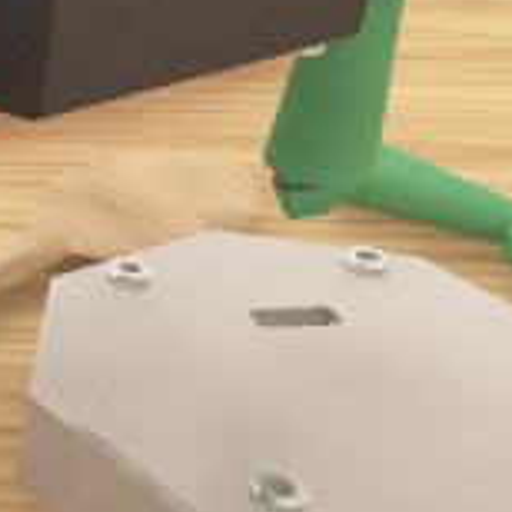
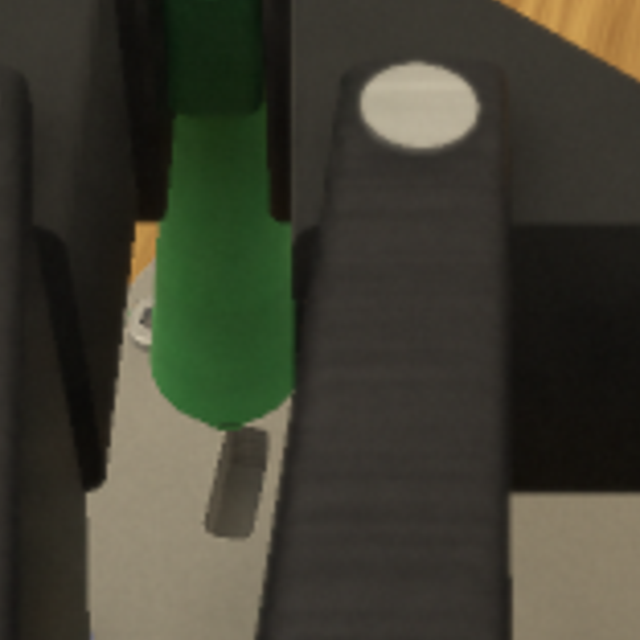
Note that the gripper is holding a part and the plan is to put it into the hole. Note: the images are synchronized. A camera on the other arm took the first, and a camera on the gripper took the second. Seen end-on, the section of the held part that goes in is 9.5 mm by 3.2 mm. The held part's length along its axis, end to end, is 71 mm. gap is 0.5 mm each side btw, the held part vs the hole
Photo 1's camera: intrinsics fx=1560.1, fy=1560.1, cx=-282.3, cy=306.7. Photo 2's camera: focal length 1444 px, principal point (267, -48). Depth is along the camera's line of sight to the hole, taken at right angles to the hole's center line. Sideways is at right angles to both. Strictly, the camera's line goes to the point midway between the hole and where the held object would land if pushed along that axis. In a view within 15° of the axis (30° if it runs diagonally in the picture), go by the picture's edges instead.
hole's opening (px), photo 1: (295, 317)
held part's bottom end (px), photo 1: (305, 213)
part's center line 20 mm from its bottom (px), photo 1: (346, 51)
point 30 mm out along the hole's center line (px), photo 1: (350, 84)
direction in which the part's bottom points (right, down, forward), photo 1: [-0.02, 0.85, 0.53]
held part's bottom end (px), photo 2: (228, 402)
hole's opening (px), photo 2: (238, 480)
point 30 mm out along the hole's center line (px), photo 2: (228, 256)
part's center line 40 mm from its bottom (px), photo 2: (219, 22)
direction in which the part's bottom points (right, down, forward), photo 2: [0.00, 0.78, 0.63]
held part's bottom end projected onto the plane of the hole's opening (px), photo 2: (233, 497)
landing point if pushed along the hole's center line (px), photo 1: (282, 317)

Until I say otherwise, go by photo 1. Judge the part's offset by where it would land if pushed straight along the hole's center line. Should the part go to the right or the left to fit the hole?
It should go to the right.

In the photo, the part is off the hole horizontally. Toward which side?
The left side

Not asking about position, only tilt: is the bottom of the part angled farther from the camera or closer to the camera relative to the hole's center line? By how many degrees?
0°

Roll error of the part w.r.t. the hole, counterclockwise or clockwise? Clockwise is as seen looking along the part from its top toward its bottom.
counterclockwise

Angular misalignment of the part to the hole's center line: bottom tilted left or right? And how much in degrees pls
left, 1°

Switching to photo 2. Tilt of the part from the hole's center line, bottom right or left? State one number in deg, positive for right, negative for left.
-1
